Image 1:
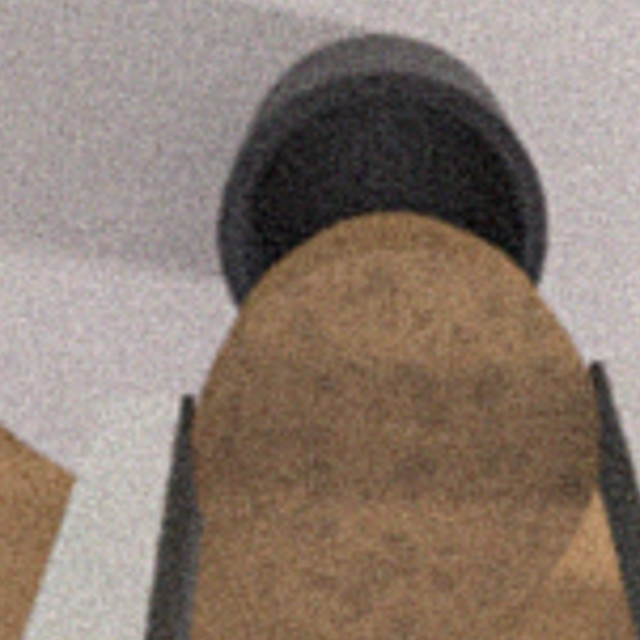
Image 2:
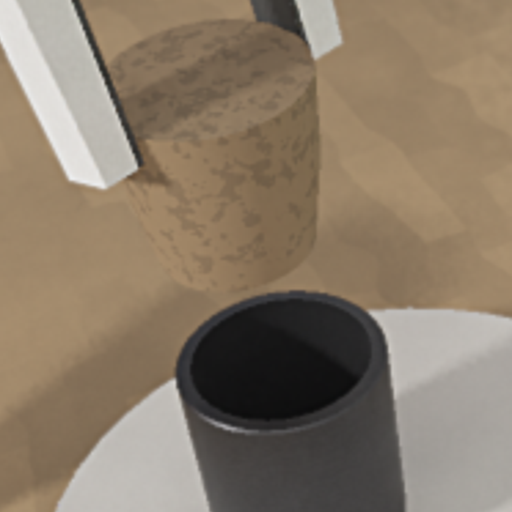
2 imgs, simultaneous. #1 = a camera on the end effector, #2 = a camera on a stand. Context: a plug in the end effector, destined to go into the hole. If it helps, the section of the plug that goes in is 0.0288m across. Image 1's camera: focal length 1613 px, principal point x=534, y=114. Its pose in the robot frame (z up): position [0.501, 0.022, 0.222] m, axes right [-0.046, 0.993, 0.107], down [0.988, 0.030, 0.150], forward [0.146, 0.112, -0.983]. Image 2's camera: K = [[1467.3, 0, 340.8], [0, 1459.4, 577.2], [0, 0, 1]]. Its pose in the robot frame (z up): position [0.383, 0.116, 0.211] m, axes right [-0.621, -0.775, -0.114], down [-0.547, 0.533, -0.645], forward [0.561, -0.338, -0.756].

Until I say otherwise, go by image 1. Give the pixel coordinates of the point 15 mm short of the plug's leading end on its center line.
x=395, y=395
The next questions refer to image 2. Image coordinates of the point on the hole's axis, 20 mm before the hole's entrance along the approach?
x=260, y=255
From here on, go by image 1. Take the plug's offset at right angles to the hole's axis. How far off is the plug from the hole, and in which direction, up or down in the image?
5.3 mm down
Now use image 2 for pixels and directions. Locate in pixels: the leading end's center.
x=237, y=241
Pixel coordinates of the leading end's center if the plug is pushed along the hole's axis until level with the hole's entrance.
x=258, y=343
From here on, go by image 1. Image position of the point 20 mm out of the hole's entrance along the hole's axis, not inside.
x=388, y=285
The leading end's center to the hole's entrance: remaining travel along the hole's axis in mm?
20.1 mm
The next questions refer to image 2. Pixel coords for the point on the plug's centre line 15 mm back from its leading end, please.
x=219, y=155
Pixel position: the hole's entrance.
x=280, y=357
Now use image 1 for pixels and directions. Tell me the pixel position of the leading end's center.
x=391, y=342
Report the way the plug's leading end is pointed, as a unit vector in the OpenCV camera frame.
[-0.11, -0.15, 0.98]
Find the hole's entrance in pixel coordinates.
x=384, y=235
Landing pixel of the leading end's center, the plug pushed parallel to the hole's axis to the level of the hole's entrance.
x=387, y=286
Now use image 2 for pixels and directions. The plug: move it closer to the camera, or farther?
Closer
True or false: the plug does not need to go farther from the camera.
True
